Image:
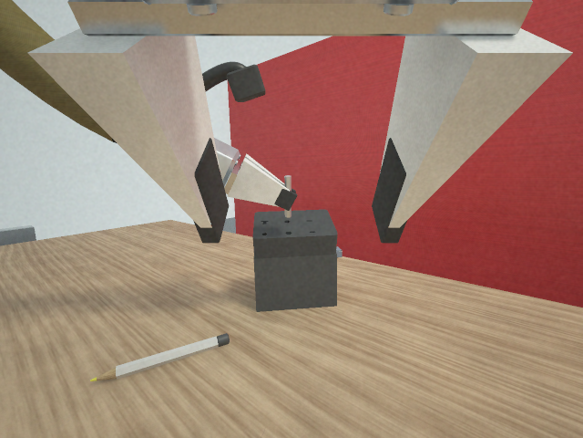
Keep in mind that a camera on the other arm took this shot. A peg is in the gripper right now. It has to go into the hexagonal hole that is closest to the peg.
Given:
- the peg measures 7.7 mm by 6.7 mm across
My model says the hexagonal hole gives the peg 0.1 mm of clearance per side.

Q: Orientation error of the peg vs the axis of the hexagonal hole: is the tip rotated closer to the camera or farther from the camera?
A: Closer
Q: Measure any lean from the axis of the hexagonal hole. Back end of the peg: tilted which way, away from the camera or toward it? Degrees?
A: Away from the camera, 5°
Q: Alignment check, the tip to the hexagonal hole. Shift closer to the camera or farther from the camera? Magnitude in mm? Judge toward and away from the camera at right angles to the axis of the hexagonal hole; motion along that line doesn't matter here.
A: Unclear from this view: somewhere between 3.0 mm closer and 8.0 mm farther. I'd look again from closer, or from another side.
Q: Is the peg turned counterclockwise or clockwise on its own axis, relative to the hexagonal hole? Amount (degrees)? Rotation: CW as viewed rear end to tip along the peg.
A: Hard to tell from this view: probably between 33° clockwise and 36° counterclockwise. I'd look again from closer, or from another side.
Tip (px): (288, 216)
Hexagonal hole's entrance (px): (288, 233)
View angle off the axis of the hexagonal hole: 59°
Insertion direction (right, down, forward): [-0.01, 0.89, 0.45]
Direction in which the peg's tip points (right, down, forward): [-0.01, 0.93, 0.36]
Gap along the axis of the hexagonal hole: 23.6 mm
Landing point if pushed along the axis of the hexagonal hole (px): (288, 234)
